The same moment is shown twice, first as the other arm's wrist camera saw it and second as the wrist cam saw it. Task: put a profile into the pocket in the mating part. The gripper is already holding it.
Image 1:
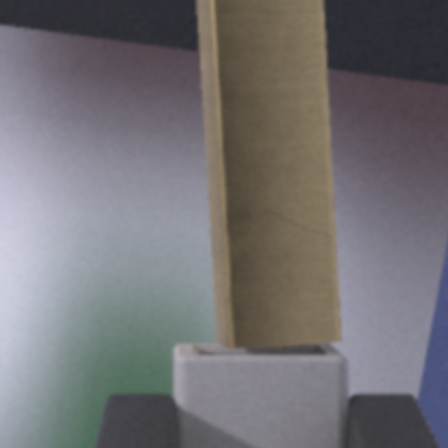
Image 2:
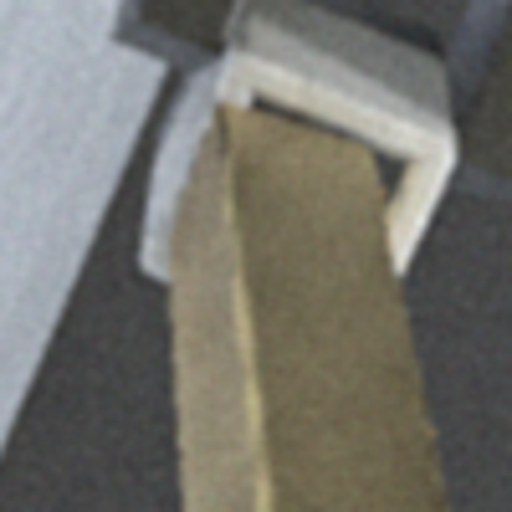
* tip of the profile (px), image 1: [277, 341]
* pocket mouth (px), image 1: [257, 349]
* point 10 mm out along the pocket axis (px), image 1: [257, 237]
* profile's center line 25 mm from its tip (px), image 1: [262, 60]
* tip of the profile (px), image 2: [270, 199]
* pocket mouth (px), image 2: [296, 208]
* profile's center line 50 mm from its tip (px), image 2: [308, 486]
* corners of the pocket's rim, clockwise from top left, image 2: [252, 97], [411, 165], [340, 317], [183, 251]
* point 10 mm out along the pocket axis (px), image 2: [295, 254]
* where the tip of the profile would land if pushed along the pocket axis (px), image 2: [270, 196]
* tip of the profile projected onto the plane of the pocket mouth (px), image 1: [277, 349]
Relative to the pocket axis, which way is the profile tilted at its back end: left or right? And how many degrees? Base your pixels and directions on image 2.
right, 3°
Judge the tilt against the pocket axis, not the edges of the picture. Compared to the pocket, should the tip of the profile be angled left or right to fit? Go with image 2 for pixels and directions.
Right.
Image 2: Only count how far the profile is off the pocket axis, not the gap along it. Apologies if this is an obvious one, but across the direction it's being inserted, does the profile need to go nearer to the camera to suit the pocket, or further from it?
further
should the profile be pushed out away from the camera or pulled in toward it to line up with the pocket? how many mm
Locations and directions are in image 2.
pushed out away from the camera, 0.7 mm
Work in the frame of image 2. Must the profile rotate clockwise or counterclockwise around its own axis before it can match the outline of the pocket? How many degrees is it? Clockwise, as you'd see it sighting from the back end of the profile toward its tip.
clockwise, 5°
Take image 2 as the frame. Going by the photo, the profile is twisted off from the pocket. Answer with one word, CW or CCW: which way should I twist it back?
CW
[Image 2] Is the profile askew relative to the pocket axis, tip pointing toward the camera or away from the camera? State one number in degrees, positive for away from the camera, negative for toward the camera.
-1
